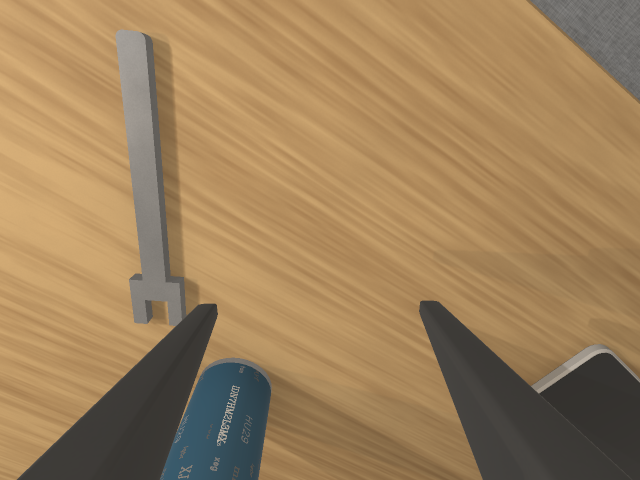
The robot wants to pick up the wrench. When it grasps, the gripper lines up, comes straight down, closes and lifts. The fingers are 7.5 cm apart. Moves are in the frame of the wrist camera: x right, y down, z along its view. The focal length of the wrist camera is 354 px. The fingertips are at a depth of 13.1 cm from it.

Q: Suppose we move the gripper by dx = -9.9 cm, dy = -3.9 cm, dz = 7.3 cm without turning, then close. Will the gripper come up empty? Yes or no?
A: No

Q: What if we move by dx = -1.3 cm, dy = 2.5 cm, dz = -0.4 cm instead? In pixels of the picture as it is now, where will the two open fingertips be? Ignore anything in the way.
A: [176, 382] and [385, 378]

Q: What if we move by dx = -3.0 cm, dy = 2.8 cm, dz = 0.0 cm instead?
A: [135, 383] and [337, 380]
